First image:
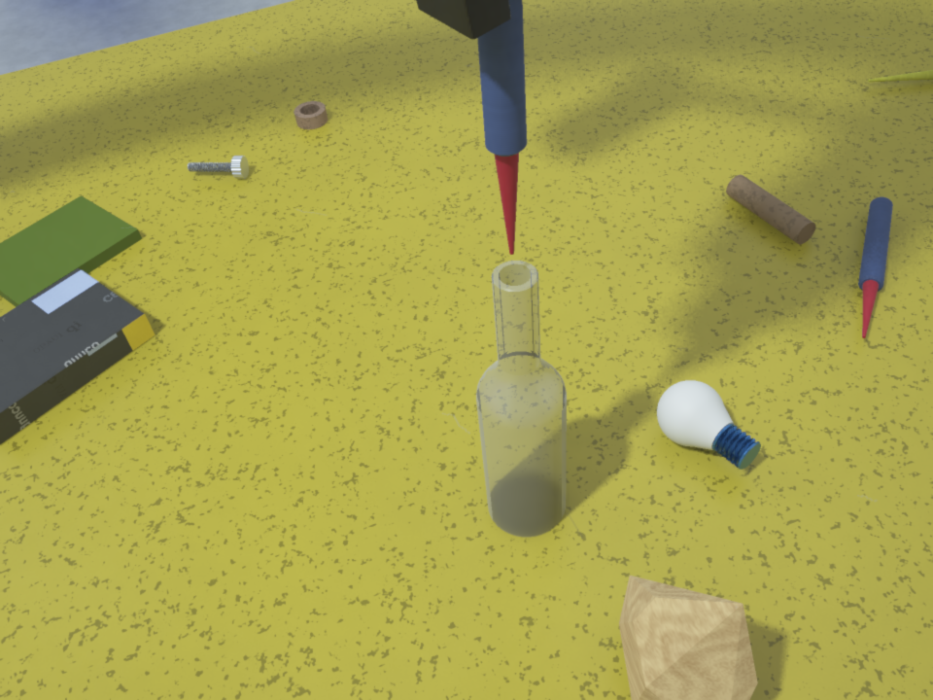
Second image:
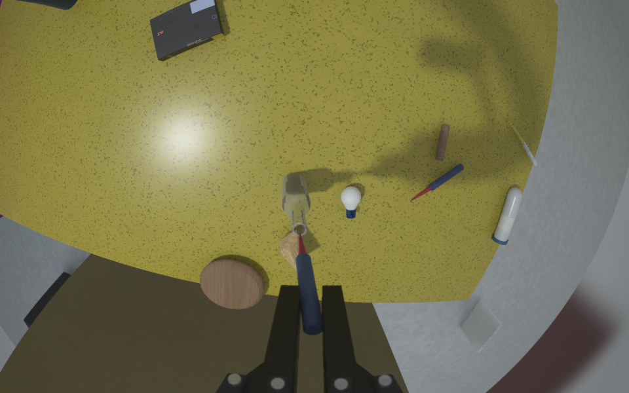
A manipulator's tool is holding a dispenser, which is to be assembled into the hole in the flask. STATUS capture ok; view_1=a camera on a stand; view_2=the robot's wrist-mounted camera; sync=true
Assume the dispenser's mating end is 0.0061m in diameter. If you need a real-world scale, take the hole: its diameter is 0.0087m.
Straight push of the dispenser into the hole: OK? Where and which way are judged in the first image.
Yes. It's lined up and straight, so guide it straight in.
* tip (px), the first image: (511, 253)
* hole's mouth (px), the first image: (514, 274)
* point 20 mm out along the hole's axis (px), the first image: (511, 214)
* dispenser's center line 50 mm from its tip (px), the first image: (502, 75)
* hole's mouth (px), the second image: (299, 229)
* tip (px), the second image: (299, 233)
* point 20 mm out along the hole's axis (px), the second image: (301, 243)
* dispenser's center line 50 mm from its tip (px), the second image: (305, 276)
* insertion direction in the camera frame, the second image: [-0.11, -0.37, 0.92]
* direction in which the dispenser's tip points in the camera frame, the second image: [-0.12, -0.37, 0.92]
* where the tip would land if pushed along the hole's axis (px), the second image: (299, 228)
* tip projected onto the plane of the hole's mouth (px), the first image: (513, 273)
